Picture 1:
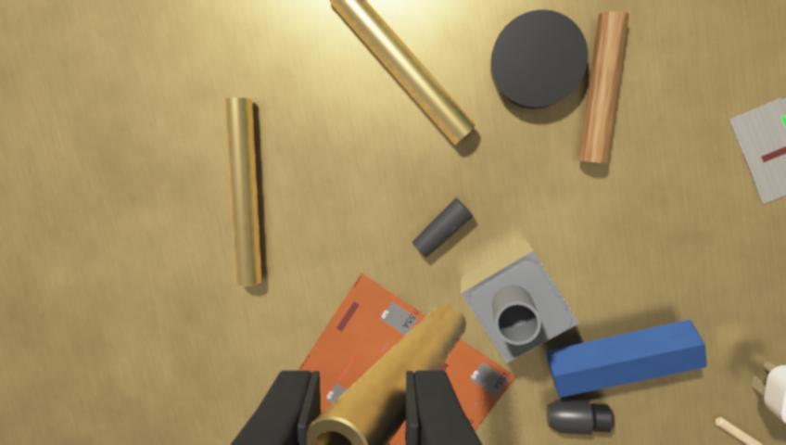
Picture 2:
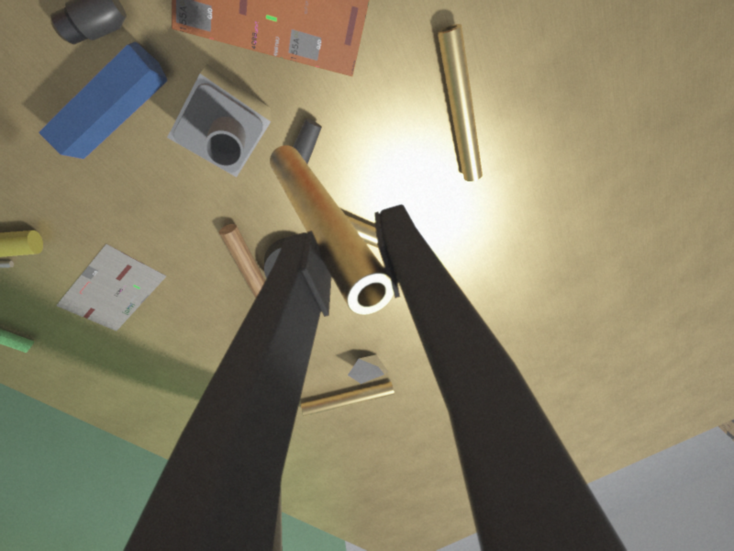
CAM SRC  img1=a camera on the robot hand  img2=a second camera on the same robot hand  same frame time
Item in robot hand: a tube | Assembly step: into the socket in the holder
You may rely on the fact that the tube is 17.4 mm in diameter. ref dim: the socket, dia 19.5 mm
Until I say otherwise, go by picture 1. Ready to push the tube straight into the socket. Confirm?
Not yet. Tilt the tube's rear end 9.3° to the right and 5.9° further from the camera, pivoting on its tip. Shift the tube 33 mm to the right and 13 mm further from the camera. Then slide it straight in.
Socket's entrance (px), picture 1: [517, 323]
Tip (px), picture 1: [447, 323]
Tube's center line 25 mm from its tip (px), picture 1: [434, 338]
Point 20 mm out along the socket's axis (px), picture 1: [521, 337]
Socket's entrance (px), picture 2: [224, 150]
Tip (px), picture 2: [285, 161]
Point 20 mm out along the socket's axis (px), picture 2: [221, 161]
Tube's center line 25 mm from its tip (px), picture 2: [296, 178]
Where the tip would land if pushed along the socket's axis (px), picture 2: [283, 143]
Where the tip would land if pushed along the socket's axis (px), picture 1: [449, 302]
